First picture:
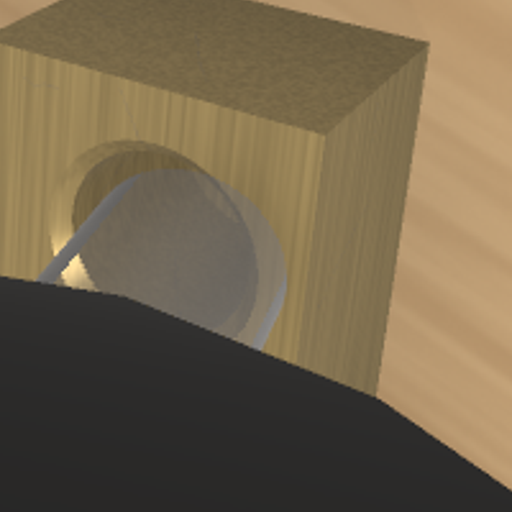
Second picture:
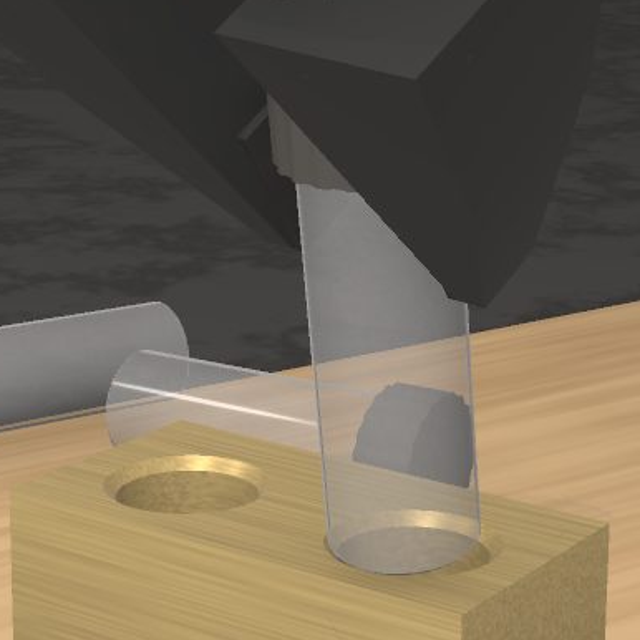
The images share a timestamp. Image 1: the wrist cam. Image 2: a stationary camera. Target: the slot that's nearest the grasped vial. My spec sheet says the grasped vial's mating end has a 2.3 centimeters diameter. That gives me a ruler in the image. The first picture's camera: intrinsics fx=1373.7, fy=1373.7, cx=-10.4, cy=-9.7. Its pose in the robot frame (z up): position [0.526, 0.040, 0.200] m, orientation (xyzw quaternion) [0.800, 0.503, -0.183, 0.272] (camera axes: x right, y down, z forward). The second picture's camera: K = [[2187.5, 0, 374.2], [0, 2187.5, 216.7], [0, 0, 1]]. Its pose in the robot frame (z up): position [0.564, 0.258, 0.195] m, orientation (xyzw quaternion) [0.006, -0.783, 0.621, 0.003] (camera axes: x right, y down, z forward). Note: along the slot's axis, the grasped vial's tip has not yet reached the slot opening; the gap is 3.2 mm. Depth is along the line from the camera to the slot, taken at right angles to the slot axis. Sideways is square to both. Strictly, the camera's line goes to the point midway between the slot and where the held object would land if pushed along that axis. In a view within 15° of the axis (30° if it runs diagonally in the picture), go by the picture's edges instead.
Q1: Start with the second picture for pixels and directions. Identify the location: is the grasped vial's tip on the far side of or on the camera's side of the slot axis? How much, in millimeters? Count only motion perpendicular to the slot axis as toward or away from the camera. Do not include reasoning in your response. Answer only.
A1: camera's side, 6.7 mm

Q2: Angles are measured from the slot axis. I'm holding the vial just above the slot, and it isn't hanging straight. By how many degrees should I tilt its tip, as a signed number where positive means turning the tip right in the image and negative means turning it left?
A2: -5°

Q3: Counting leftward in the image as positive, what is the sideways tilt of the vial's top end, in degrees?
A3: 5°

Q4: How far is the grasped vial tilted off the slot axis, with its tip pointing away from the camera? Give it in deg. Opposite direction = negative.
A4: +10

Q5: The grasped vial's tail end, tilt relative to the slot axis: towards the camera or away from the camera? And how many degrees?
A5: towards, 10 degrees
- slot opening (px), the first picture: (149, 251)
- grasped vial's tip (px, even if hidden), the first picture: (186, 260)
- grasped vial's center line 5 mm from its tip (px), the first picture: (174, 280)
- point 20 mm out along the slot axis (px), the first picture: (59, 326)
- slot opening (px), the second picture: (413, 542)
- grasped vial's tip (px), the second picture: (404, 538)
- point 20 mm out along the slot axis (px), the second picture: (415, 417)
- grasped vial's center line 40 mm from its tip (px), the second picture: (386, 296)
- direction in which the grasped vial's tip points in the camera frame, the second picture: [0.07, 0.92, 0.38]
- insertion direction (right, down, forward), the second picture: [-0.01, 0.97, 0.23]
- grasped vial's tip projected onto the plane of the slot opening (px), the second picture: (404, 558)
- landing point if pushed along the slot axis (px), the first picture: (199, 248)
